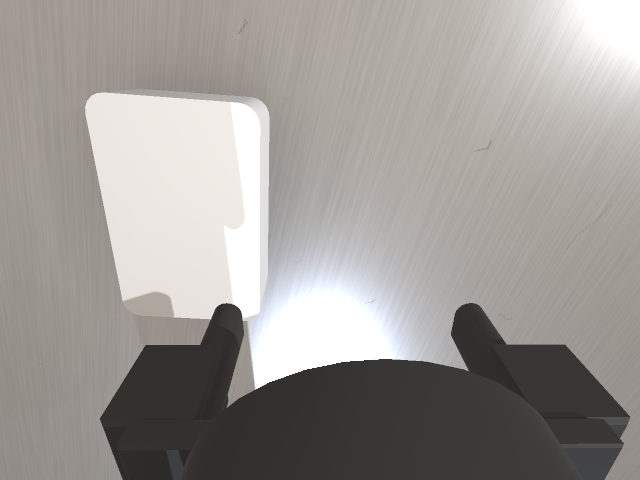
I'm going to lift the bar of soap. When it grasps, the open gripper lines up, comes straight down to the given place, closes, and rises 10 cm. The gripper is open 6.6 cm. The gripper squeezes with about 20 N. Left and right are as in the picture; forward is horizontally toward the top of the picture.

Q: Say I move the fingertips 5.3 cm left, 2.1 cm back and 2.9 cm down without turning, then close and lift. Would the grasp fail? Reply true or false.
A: true

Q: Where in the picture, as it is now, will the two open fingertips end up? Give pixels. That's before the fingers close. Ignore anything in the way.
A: (134, 317) and (293, 317)

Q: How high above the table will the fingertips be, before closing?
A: 1.6 cm

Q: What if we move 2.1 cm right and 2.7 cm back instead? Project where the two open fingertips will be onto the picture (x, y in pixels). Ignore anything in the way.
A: (309, 381) and (497, 380)
